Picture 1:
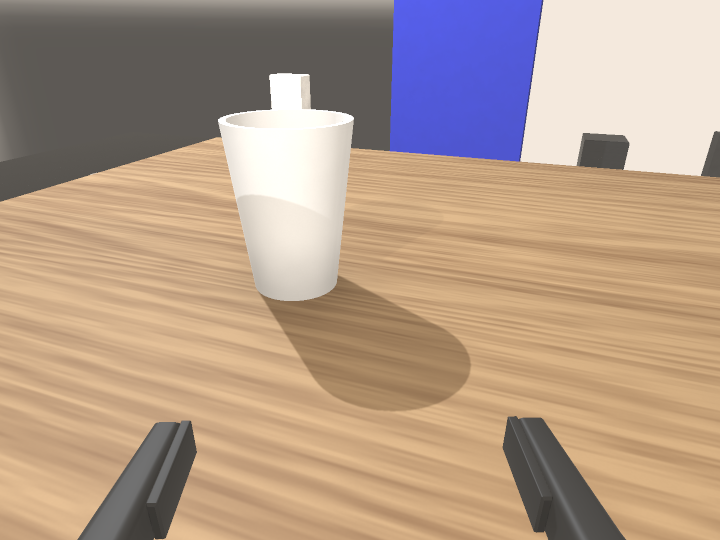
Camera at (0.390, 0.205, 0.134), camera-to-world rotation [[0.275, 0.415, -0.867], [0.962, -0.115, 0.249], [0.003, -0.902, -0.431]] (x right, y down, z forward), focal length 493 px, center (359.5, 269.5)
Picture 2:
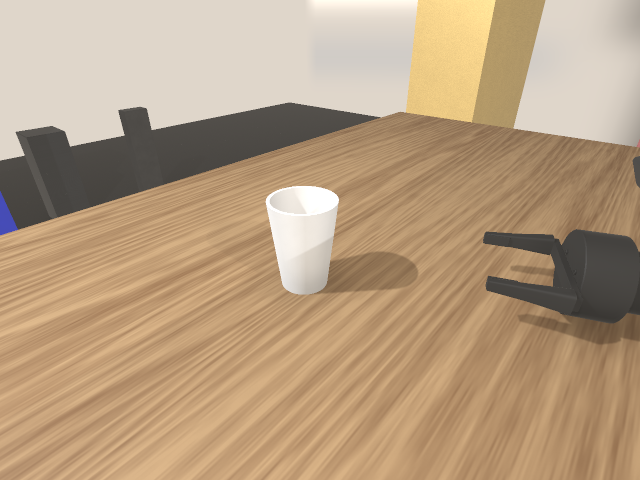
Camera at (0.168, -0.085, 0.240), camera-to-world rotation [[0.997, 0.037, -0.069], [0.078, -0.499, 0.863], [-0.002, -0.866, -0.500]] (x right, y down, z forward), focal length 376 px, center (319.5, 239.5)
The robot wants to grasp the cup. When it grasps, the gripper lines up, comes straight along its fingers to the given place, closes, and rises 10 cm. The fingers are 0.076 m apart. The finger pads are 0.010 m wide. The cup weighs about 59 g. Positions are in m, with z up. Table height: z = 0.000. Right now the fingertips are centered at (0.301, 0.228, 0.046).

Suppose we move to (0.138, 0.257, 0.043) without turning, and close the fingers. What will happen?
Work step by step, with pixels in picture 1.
Open fingertips: (254, 217) and (393, 217)
Their height above the table: 0.043 m
Way in: a finger hits the cup at (248, 216).
Answer: A finger hits the cup on the way in.
